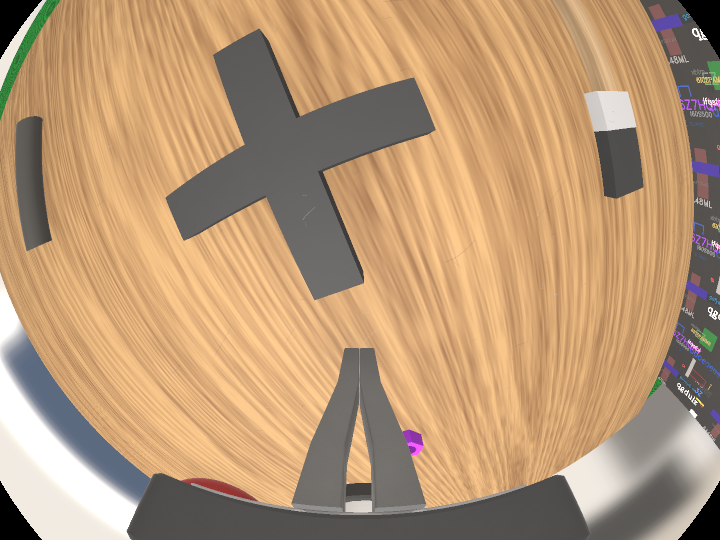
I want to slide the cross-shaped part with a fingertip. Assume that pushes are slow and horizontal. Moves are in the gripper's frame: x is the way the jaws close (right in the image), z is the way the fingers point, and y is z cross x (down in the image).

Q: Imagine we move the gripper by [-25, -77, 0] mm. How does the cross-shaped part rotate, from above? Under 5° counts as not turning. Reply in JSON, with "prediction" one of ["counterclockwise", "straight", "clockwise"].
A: {"prediction": "straight"}
